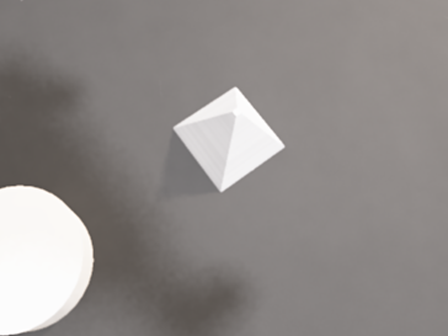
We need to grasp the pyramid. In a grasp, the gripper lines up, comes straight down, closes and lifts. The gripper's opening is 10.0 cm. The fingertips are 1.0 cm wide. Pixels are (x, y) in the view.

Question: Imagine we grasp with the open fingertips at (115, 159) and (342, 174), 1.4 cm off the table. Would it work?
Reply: No
